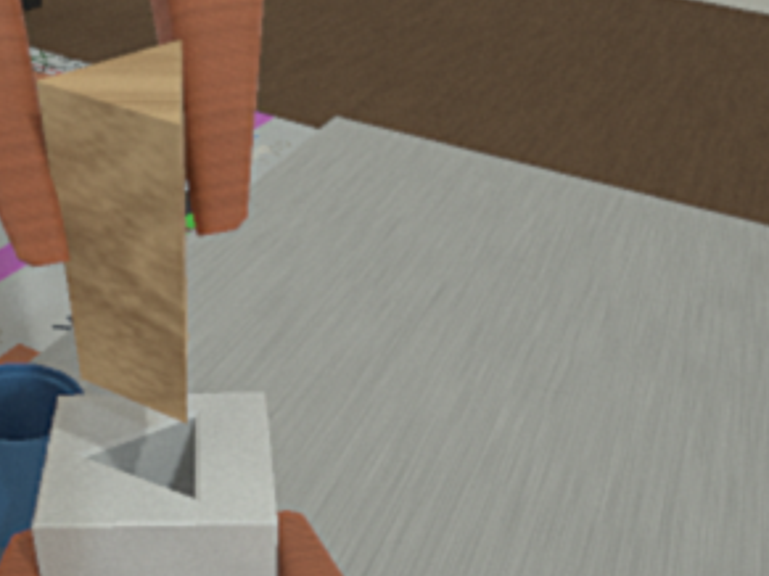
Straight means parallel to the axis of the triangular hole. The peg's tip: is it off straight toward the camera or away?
Away, by 11°.
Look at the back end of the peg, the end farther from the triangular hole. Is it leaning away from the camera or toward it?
Toward it
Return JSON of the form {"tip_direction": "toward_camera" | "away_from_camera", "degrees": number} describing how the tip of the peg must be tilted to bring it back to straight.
{"tip_direction": "toward_camera", "degrees": 11}
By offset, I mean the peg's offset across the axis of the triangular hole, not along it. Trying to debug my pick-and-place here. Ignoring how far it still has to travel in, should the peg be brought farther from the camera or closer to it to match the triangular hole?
Farther
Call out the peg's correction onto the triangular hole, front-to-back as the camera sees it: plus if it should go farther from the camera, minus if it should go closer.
+4.3 mm
